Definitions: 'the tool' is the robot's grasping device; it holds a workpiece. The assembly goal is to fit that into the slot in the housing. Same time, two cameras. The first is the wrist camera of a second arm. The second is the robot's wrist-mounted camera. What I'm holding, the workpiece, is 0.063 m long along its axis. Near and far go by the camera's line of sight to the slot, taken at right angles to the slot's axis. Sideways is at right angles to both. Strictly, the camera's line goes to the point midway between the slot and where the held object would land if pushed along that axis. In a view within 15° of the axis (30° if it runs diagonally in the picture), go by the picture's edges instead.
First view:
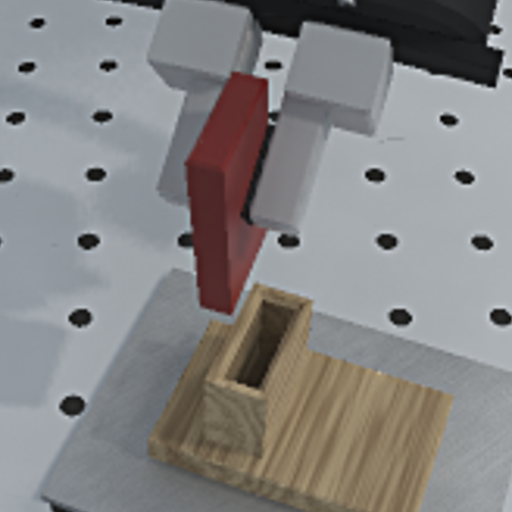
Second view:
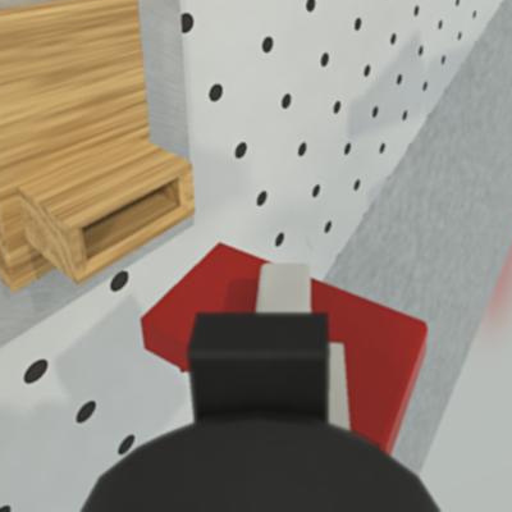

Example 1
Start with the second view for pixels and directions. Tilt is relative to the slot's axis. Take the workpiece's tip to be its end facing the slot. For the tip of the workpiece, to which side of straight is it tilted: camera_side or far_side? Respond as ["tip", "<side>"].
["tip", "camera_side"]

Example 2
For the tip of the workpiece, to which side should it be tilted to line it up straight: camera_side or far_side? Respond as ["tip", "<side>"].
["tip", "far_side"]

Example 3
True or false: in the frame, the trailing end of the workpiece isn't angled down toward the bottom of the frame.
True

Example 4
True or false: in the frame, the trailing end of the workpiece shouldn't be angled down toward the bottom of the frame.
False

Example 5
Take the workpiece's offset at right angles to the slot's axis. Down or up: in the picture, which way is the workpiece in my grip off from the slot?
down

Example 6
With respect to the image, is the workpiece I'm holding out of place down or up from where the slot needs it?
down
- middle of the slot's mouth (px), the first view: [261, 339]
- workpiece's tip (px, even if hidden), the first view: [235, 268]
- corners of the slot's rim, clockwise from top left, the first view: [262, 295], [296, 305], [259, 385], [223, 374]
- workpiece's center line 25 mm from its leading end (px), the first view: [232, 215]
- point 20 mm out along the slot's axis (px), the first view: [264, 294]
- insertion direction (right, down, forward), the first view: [-0.02, 0.64, 0.77]
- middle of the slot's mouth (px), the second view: [140, 218]
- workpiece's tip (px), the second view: [182, 289]
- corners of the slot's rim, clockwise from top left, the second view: [85, 231], [182, 179], [184, 208], [90, 264]
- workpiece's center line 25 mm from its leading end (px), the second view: [259, 324]
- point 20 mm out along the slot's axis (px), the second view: [183, 246]
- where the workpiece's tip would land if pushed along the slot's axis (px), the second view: [132, 253]
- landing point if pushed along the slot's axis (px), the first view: [233, 320]

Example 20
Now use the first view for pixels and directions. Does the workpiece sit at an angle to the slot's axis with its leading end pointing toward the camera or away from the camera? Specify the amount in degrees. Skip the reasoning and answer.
away, 9.2 degrees

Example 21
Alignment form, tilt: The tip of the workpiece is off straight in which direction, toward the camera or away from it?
The tip is off straight by 9.2° away from the camera.

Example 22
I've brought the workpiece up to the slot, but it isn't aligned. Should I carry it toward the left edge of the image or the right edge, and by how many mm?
The right edge, 8.6 mm
